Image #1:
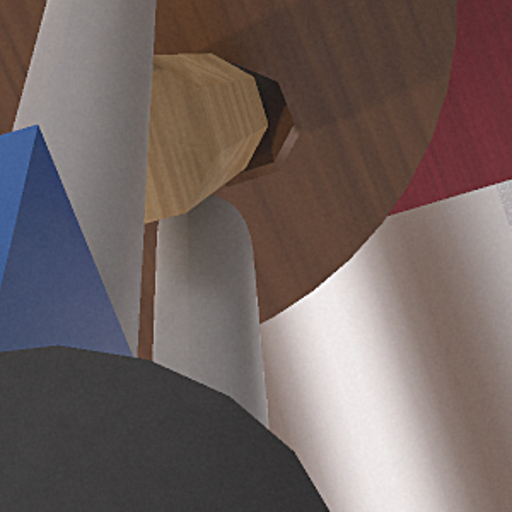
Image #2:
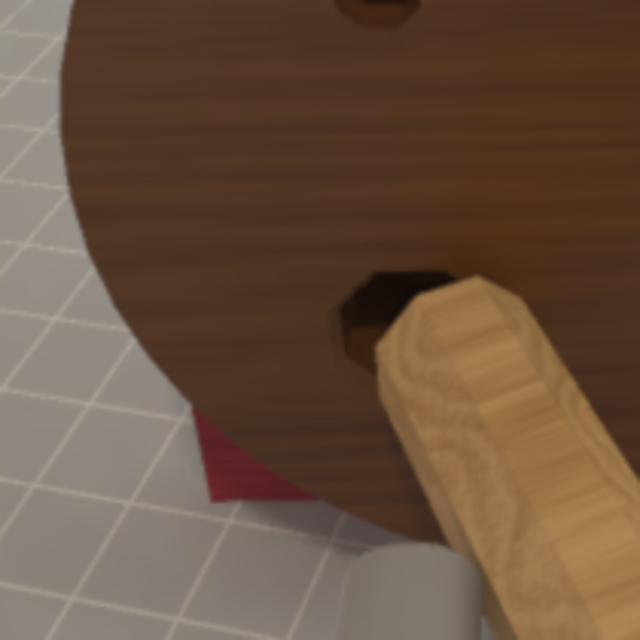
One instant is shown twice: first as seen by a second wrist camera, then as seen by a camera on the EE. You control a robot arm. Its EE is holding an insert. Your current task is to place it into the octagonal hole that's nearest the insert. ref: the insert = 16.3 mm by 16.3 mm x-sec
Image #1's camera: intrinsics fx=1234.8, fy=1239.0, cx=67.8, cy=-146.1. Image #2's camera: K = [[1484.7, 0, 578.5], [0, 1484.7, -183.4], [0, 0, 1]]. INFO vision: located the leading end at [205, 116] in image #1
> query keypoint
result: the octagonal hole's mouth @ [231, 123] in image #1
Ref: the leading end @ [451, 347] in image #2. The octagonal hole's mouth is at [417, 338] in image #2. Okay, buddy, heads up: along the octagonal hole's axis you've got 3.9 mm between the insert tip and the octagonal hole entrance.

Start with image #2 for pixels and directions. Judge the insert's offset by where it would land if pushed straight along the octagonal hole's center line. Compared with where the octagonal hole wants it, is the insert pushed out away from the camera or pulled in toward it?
Pulled in

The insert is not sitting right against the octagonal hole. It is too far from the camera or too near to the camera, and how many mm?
Too near to the camera, by 3.1 mm.

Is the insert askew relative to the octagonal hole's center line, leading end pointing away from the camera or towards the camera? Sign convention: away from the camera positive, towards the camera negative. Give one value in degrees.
6.1

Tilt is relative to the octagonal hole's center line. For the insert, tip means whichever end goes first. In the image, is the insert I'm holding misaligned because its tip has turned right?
No

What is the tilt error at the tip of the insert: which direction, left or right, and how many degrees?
Left, 26.0°

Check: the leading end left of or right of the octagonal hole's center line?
Right

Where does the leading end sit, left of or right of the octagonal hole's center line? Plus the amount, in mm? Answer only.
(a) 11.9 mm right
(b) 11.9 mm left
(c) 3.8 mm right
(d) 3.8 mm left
c
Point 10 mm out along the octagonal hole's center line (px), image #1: [233, 159]
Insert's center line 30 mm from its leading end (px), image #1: [166, 129]
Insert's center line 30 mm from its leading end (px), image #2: [572, 565]
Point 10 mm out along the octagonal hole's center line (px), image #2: [405, 409]
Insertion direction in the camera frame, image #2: [0.02, -0.42, 0.91]
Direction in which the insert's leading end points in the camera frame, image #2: [-0.43, -0.35, 0.83]
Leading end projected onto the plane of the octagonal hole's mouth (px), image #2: [454, 320]
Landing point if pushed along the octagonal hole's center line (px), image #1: [205, 103]
